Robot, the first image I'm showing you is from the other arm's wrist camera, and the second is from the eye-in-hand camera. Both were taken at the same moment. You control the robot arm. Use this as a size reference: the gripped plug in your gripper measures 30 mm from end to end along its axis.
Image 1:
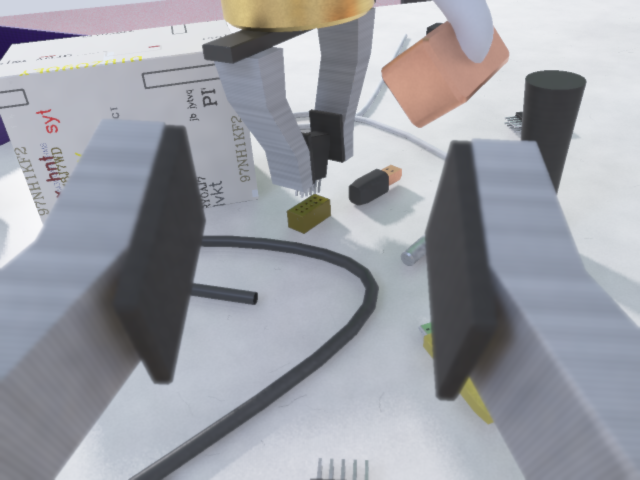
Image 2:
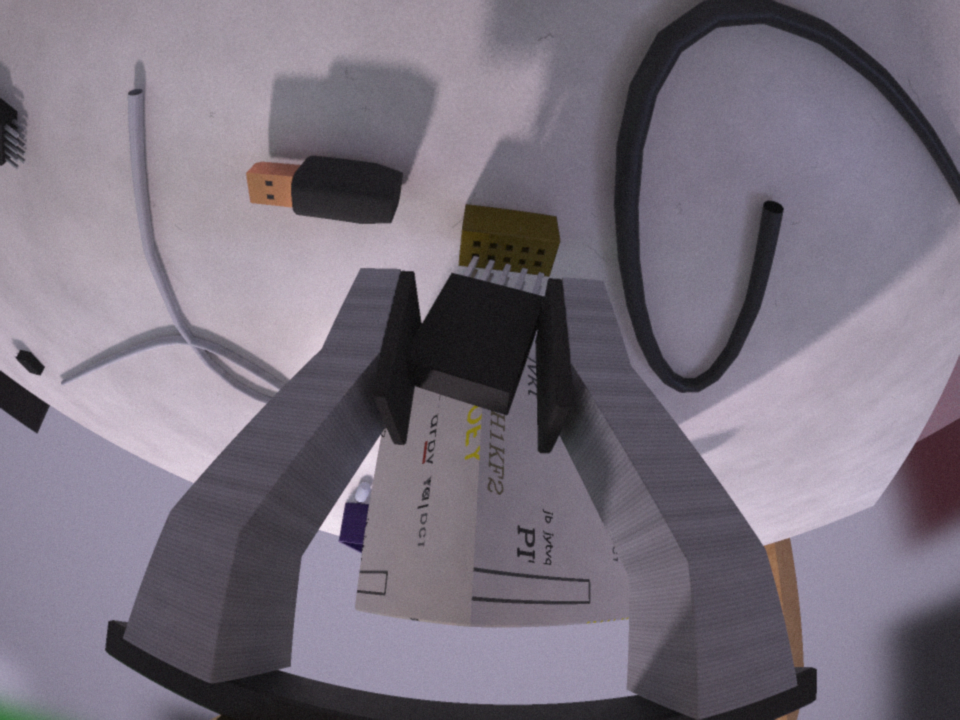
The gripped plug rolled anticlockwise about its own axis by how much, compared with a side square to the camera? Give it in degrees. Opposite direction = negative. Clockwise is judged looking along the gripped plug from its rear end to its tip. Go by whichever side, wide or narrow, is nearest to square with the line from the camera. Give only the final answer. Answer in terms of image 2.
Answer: 13.9
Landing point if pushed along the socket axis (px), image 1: (308, 204)
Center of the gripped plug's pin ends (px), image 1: (307, 194)
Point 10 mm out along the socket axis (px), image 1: (307, 186)
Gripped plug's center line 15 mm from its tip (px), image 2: (484, 323)
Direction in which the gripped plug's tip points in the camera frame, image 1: [-0.10, 0.93, 0.35]
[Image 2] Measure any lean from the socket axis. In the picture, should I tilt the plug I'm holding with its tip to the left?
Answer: Yes
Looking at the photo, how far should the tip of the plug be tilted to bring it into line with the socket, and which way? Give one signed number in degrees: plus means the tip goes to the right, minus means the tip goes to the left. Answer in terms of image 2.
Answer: -16.3°
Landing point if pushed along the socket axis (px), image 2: (507, 254)
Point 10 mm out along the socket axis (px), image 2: (507, 285)
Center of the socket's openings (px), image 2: (508, 254)
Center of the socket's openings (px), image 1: (308, 204)
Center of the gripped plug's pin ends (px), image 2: (507, 272)
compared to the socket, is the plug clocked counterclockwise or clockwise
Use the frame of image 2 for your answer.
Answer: counterclockwise
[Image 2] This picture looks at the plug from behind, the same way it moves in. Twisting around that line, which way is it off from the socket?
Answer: Counterclockwise.
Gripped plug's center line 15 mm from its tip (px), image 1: (310, 164)
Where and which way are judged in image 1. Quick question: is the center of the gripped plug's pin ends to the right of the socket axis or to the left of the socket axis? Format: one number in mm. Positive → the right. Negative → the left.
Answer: -0.1
